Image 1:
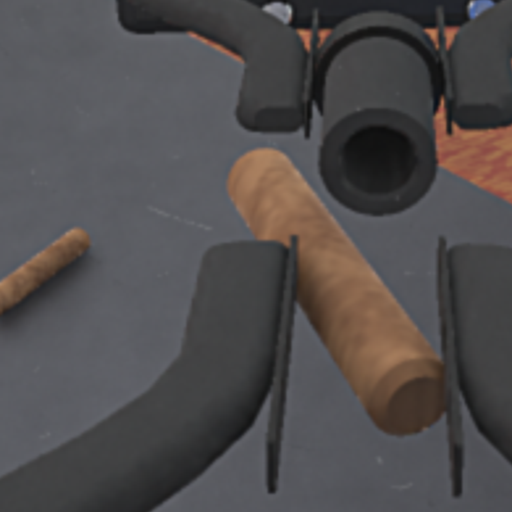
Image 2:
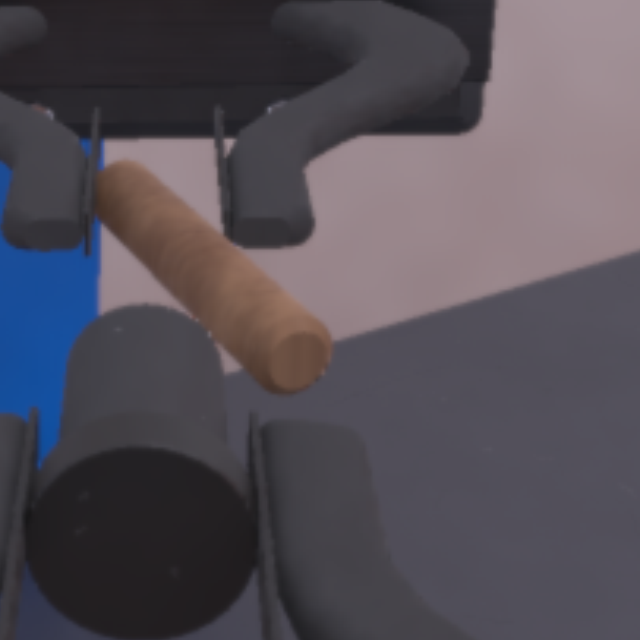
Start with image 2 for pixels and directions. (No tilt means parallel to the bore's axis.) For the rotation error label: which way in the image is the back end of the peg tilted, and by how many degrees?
Left, 21°
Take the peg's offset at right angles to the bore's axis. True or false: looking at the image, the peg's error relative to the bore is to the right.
True
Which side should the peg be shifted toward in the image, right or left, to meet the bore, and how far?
Left, 12.4 mm
